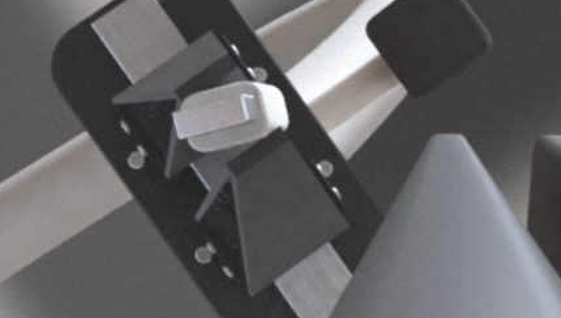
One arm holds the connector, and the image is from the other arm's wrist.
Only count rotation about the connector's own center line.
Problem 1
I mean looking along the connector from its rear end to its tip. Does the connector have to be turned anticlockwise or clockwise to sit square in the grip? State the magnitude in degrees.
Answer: Clockwise, 21.4°
